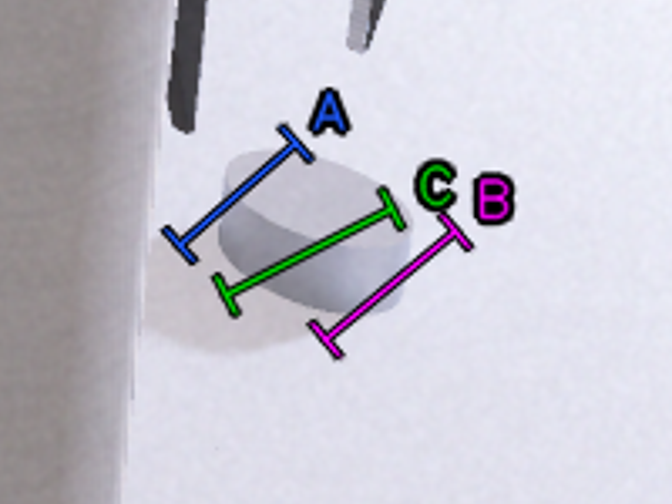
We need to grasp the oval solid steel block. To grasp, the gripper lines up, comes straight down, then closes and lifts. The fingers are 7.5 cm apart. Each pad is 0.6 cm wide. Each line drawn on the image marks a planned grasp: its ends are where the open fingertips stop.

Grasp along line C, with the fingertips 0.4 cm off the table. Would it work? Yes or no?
Yes
